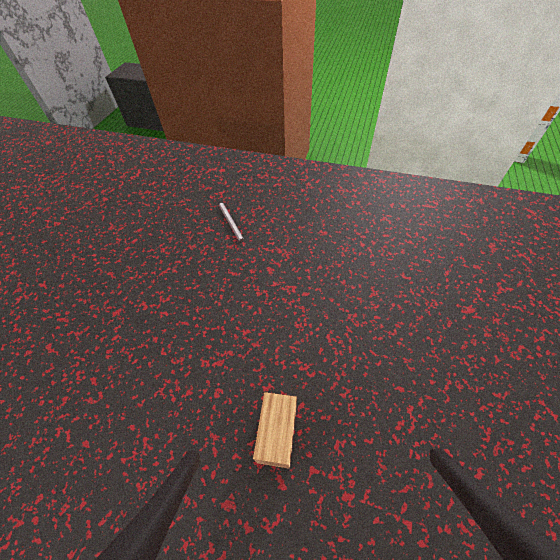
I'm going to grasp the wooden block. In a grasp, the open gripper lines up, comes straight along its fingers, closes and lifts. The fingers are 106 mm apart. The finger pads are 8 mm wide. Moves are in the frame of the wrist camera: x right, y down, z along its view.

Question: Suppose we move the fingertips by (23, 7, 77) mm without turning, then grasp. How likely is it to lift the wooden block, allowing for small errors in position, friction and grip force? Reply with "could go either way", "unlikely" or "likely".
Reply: unlikely

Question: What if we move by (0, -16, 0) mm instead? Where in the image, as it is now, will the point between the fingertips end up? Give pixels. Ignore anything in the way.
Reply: (313, 423)

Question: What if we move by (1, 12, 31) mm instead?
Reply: (308, 446)

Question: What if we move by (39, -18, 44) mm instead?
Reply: (371, 385)

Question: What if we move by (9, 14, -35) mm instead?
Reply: (350, 555)

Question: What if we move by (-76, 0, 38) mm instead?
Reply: (175, 419)

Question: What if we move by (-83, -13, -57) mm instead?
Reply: (36, 524)

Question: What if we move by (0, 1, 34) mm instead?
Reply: (307, 424)
